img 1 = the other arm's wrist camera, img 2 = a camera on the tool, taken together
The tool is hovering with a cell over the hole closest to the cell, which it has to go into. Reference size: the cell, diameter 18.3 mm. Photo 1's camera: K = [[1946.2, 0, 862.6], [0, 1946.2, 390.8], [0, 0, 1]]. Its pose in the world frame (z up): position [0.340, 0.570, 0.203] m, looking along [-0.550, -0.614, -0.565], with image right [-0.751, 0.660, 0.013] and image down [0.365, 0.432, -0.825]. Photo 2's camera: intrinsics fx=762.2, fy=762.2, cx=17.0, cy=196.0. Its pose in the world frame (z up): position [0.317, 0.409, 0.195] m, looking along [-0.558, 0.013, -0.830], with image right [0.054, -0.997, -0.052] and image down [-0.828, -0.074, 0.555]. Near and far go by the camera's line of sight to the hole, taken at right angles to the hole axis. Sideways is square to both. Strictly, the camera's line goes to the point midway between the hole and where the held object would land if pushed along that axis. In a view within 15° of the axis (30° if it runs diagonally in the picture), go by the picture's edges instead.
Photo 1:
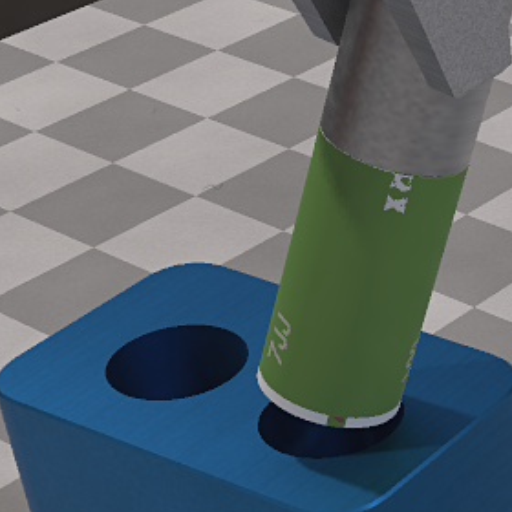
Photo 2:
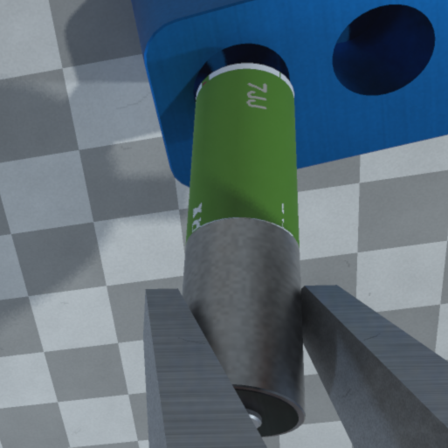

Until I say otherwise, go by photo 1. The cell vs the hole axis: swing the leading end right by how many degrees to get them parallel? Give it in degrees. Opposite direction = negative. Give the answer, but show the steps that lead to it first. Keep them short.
Leading end at [328, 391]
30 mm back along its center line: [383, 187]
If it were straight, that would be at [293, 187]
The difference has a component of 89.0 px right
At about 8.42 px/mm, that's 89.0 / 8.42 = 10.6 mm
Its rear end leans asin(10.6 / 30) = 21° that way, so its leading end points left
=> 21
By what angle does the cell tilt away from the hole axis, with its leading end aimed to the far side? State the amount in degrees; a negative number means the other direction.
-1
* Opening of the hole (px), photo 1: [331, 416]
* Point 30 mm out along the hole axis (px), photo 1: [296, 216]
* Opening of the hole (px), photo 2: [241, 87]
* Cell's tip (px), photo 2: [244, 97]
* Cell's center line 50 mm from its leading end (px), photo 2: [240, 323]
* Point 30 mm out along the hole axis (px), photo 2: [275, 166]
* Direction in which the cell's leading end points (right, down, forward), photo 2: [0.19, -0.78, 0.59]
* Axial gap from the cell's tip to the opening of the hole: 4.0 mm
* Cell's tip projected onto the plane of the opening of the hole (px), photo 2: [240, 88]
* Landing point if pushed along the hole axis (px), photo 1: [332, 416]
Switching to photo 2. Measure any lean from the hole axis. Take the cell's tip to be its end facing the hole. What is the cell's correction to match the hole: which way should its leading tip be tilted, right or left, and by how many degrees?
Left, 16 degrees
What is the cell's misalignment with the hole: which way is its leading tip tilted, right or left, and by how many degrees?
Right, 16 degrees
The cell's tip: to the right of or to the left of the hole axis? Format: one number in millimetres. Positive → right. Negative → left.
-0.2
